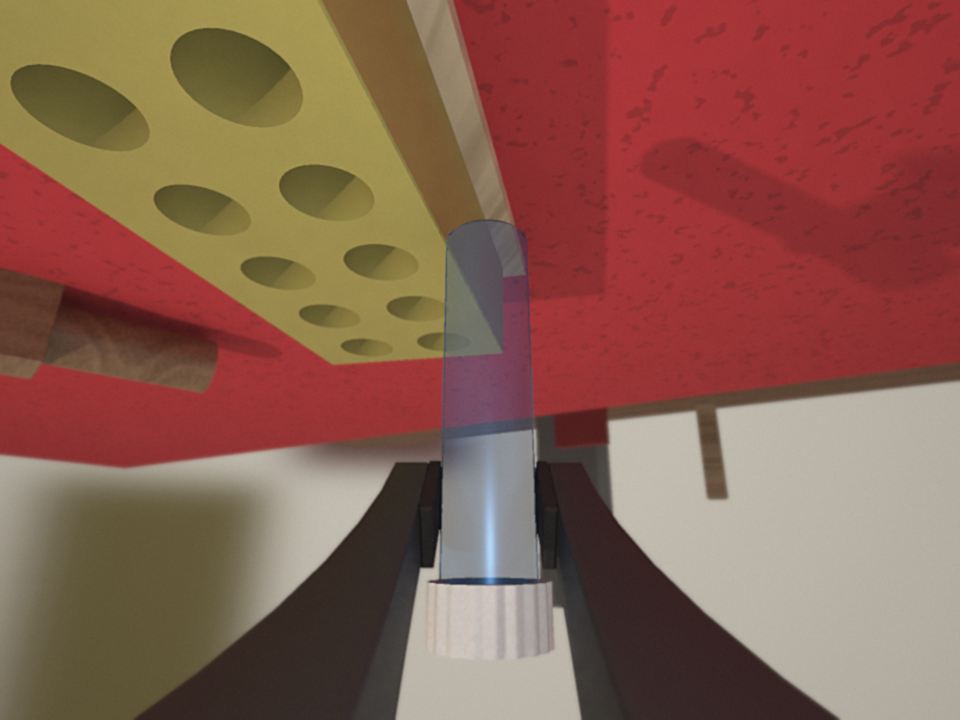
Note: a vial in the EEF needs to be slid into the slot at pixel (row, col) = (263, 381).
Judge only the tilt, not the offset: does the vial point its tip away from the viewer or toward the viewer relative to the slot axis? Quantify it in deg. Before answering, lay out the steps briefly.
If it were straight, the vial would be seen about 59° from end-on
It's seen about 59° from end-on
Its back end leans 59 - 59 = 0°
=> 0 degrees

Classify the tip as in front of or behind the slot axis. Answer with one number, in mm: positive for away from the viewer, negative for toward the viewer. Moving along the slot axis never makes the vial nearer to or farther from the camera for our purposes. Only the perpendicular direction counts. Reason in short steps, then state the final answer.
Tip at (486, 240), slot at (381, 263)
Gap along the axis ≈ 5.3 mm
Pushed straight in, it lands at (486, 220)
Its miss has a component of 49.2 px toward the viewer
Scale that way ≈ 2.08 px/mm
Offset = 49.2 / 2.08 = 23.7 mm
=> -23.7

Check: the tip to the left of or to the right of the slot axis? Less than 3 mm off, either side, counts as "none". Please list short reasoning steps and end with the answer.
Tip at (486, 240), slot at (381, 263)
Gap along the axis ≈ 5.3 mm
Pushed straight in, it lands at (486, 220)
Its miss has a component of 102.7 px to the right
Scale that way ≈ 3.98 px/mm
Offset = 102.7 / 3.98 = 25.8 mm
=> Right
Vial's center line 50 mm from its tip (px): (488, 457)
